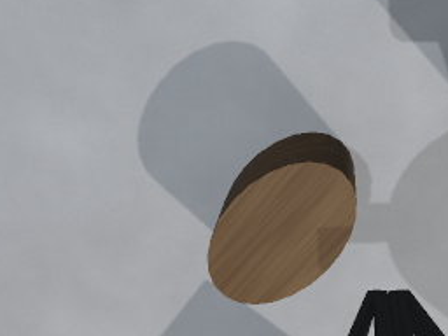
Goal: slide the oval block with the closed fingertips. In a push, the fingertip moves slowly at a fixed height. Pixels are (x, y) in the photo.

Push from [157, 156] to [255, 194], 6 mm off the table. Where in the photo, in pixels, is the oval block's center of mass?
[284, 216]

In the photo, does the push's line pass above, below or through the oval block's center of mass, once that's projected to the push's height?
Through it

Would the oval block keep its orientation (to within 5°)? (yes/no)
yes
